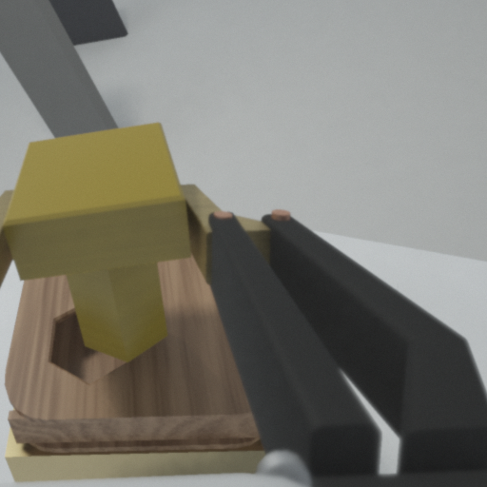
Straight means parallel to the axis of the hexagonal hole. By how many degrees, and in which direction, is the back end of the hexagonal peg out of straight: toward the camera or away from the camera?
6°, away from the camera
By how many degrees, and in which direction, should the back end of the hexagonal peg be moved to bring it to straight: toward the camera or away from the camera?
6°, toward the camera
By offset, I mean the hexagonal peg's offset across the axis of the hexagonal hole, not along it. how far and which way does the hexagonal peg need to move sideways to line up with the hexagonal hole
13.6 mm left
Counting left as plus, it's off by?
-13.6 mm
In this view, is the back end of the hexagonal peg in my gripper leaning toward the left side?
Yes
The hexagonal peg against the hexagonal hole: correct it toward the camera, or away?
away
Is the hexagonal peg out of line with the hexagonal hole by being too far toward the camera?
Yes
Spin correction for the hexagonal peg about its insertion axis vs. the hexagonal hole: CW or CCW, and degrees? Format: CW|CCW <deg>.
CW 2
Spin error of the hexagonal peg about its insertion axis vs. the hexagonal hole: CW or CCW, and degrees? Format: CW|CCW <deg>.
CCW 2
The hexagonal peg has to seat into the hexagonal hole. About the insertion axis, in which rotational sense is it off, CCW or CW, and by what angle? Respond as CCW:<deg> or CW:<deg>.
CCW:2
